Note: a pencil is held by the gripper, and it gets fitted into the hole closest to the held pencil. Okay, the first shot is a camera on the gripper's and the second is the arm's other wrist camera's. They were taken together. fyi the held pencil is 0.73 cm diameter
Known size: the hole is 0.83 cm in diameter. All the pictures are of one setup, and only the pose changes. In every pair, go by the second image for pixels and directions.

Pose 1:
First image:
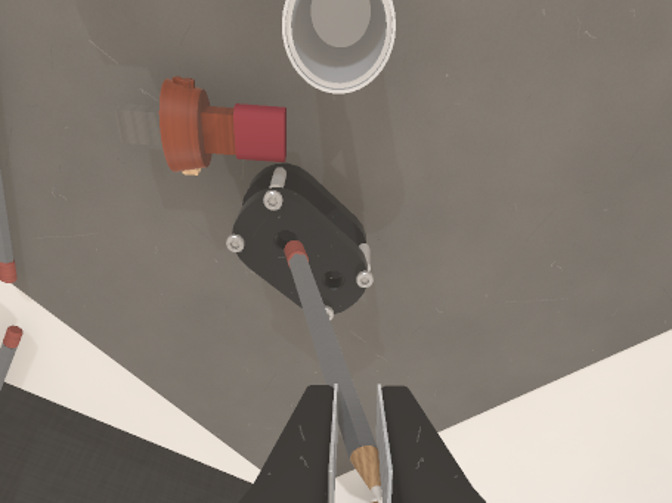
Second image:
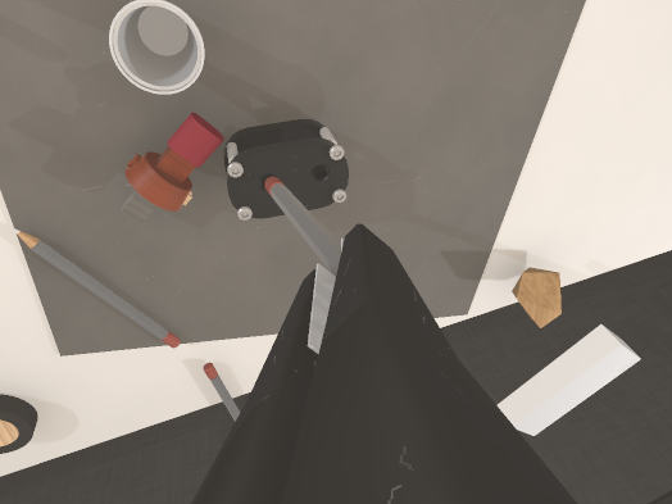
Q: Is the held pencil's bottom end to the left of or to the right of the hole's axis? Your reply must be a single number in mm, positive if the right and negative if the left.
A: 2
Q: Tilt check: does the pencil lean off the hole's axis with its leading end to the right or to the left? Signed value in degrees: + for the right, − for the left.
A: -8
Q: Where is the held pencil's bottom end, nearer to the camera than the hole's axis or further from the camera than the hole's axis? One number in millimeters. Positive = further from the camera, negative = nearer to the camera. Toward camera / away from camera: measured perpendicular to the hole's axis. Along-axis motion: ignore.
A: -5
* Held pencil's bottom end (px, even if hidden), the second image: (272, 184)

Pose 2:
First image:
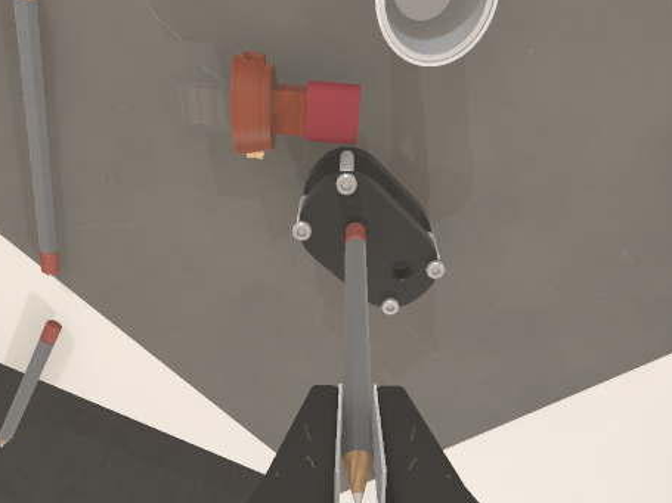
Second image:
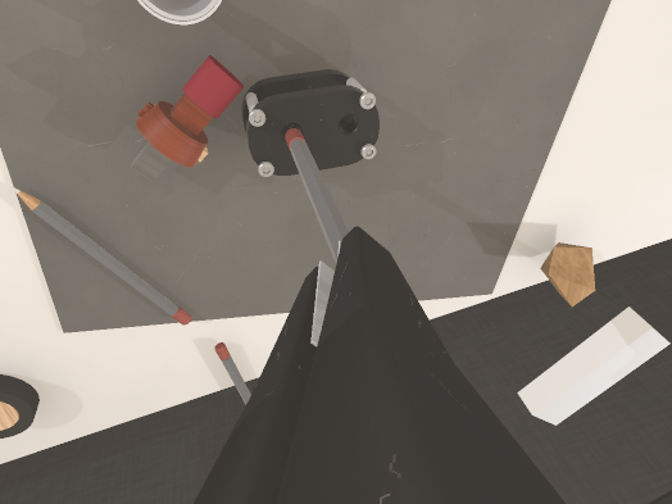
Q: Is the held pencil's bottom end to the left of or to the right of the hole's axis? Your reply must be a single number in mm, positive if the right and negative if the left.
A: 0
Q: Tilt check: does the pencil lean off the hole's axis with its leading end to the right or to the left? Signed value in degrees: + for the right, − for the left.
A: 0
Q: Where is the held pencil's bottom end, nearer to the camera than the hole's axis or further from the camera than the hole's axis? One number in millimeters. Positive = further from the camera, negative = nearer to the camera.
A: 0
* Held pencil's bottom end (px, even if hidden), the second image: (293, 135)

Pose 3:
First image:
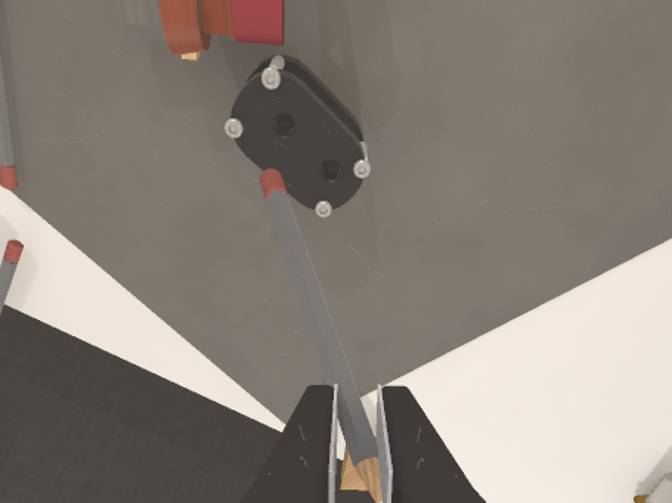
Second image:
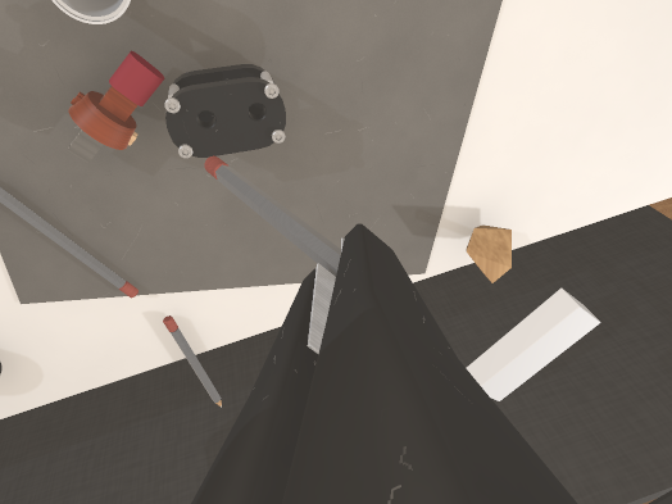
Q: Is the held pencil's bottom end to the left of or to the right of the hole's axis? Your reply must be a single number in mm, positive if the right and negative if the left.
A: 1
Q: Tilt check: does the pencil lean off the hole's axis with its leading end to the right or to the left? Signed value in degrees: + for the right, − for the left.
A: -21
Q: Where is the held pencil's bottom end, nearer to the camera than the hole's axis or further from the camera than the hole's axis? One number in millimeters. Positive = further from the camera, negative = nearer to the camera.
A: 1
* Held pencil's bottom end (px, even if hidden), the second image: (212, 164)

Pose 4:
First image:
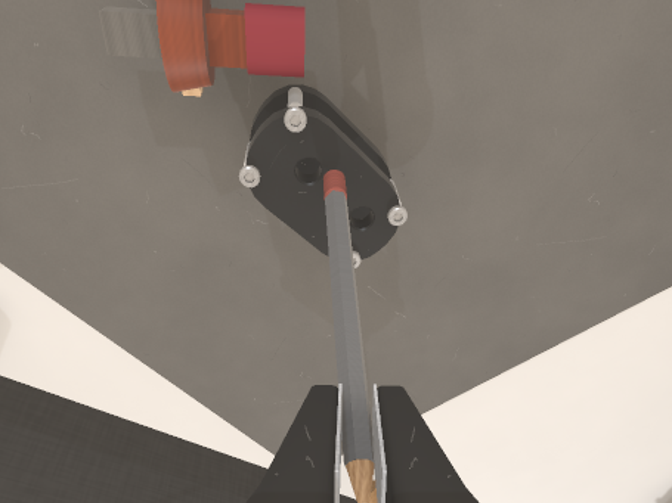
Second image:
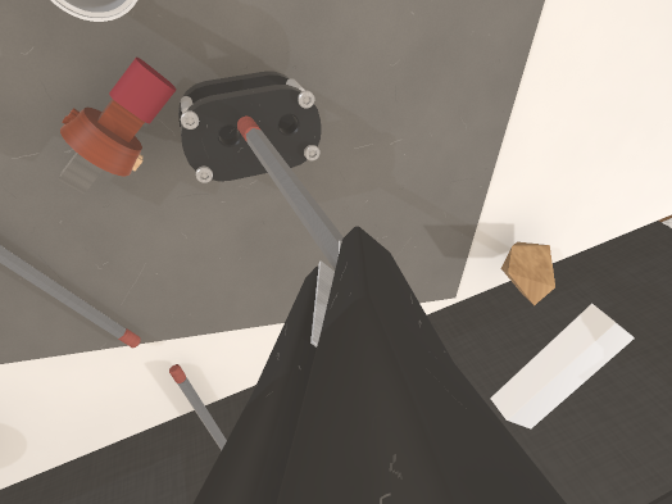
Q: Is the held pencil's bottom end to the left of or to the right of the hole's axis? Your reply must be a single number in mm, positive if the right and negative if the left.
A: 8
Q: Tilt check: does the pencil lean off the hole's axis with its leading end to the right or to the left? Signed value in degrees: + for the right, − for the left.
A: -6
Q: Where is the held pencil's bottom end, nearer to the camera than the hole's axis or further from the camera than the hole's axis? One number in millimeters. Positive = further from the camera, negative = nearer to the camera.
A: -3
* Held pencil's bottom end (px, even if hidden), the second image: (245, 123)

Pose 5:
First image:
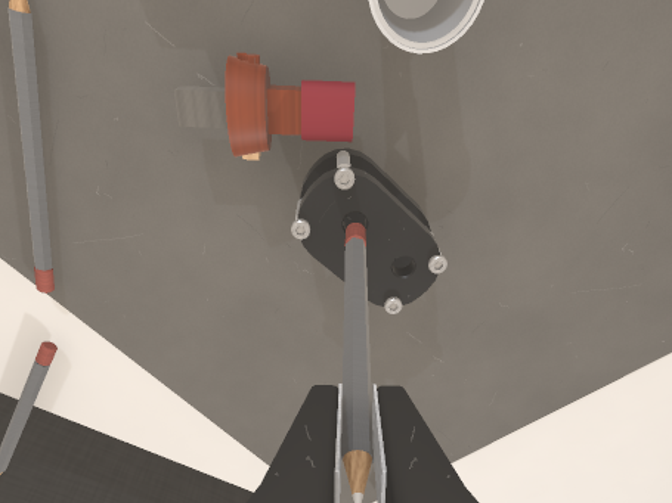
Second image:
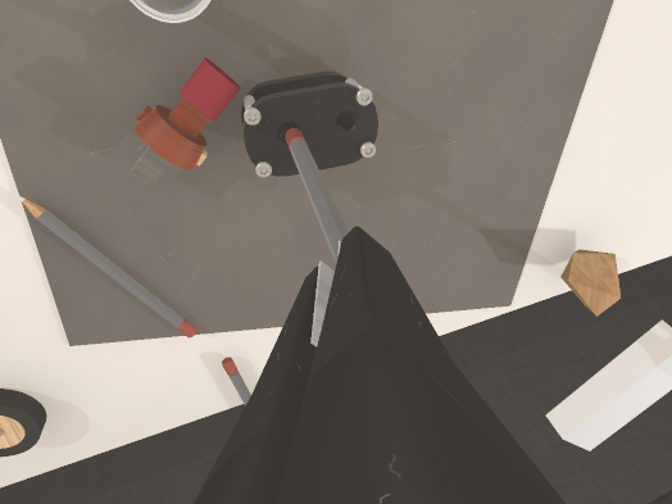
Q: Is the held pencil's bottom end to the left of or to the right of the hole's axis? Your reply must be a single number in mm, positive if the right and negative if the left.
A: 1
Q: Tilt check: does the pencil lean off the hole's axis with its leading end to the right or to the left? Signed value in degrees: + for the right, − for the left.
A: 0
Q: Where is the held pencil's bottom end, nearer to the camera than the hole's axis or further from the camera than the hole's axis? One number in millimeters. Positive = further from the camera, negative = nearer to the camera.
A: 2
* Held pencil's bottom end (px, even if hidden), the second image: (293, 135)
